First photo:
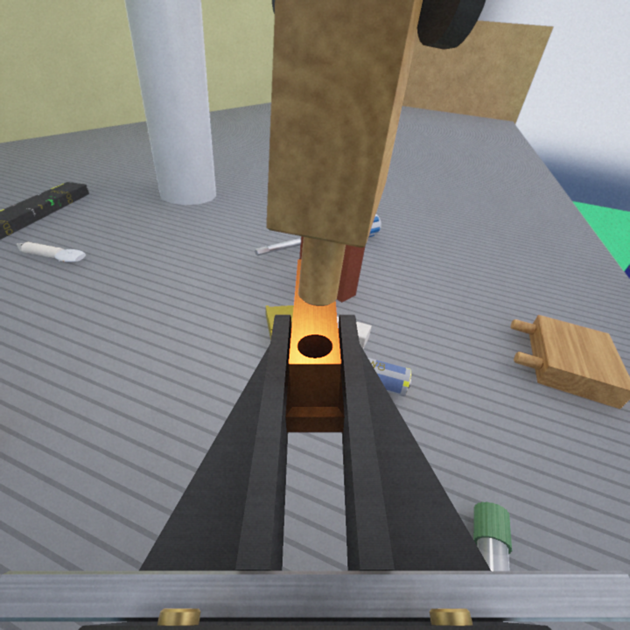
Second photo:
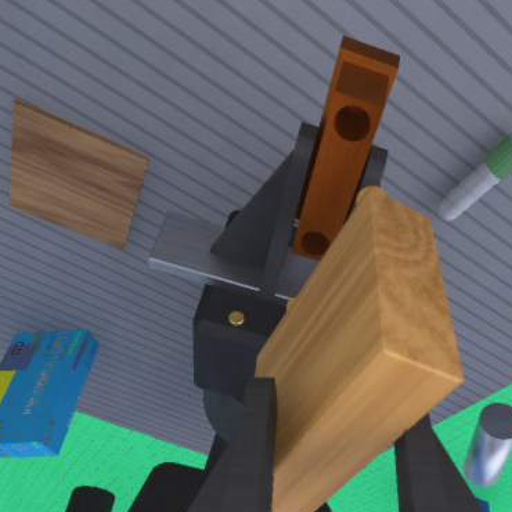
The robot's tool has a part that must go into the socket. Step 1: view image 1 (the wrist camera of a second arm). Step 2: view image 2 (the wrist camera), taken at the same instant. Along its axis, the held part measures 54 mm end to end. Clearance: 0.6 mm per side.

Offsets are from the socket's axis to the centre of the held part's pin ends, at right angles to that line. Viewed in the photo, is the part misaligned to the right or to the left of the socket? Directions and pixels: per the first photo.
Right
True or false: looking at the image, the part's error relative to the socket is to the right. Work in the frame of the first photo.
True
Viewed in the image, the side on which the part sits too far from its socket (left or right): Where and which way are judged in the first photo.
Right
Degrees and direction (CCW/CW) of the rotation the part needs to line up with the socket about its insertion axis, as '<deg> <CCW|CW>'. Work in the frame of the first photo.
14 CCW
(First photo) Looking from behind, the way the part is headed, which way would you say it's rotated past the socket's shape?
Clockwise.
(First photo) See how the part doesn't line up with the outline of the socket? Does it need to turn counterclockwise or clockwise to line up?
counterclockwise
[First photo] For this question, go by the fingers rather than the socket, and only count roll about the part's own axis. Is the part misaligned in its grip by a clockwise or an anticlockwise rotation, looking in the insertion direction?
Clockwise
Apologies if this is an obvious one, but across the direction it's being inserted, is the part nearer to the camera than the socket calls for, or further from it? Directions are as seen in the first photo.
nearer
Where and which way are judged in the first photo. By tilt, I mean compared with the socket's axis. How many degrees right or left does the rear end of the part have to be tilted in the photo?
6° left.
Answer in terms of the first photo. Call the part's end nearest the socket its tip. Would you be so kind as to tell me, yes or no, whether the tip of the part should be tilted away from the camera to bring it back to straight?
Yes
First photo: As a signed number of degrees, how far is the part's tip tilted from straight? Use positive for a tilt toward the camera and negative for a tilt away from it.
+6°
